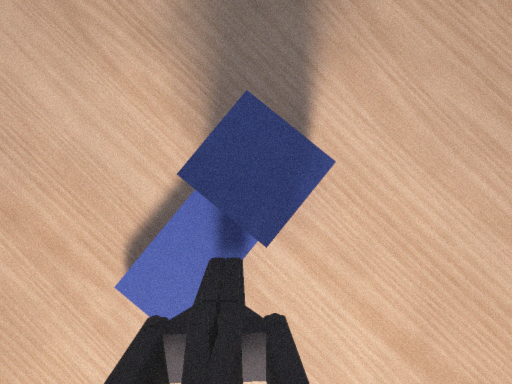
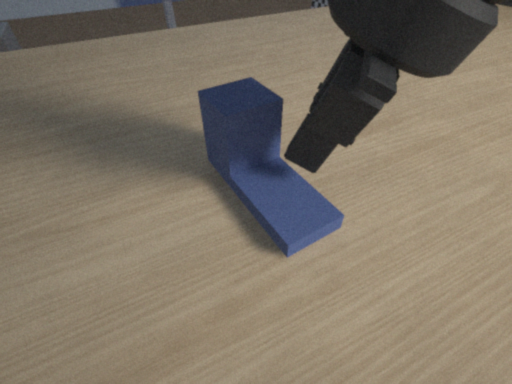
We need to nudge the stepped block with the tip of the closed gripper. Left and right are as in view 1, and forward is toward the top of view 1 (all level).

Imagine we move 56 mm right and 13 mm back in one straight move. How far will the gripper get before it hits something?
All the way
